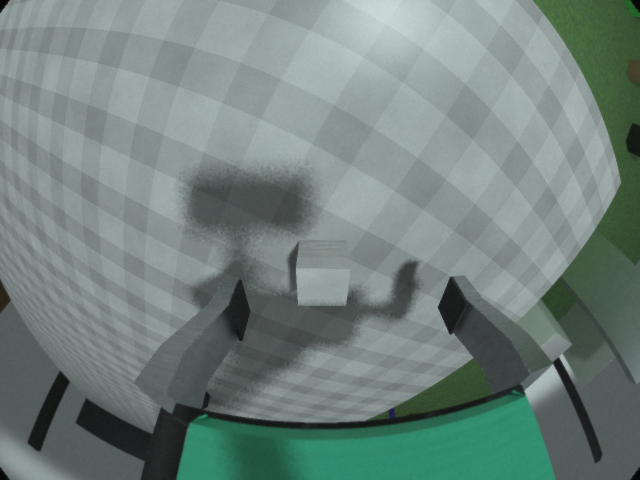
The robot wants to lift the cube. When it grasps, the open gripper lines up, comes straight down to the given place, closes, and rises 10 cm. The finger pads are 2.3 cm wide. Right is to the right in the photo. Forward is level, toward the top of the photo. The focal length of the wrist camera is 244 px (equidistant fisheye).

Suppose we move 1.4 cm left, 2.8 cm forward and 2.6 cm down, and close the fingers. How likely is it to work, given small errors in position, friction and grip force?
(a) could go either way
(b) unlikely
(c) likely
b
